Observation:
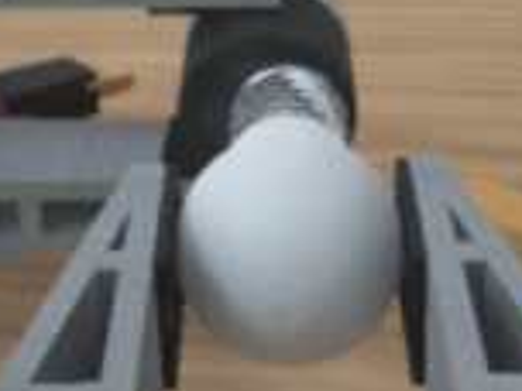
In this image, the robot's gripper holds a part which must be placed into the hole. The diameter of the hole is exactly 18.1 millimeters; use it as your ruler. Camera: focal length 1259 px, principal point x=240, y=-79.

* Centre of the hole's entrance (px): x=267, y=115
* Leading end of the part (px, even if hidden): x=288, y=115
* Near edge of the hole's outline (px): x=266, y=59
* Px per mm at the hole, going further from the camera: 6.0
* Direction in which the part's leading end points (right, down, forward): [0.04, -0.30, 0.95]
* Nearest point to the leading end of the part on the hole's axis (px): x=266, y=116
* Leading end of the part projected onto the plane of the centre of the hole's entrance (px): x=288, y=113

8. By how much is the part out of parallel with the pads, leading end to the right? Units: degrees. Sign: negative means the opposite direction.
1

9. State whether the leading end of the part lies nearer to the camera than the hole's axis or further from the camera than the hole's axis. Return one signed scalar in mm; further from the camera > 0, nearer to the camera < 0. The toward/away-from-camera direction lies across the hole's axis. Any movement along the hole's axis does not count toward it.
-0.2

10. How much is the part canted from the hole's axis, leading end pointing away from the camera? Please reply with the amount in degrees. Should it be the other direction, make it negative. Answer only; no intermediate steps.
3

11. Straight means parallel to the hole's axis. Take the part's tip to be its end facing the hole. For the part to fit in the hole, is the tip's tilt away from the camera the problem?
Yes
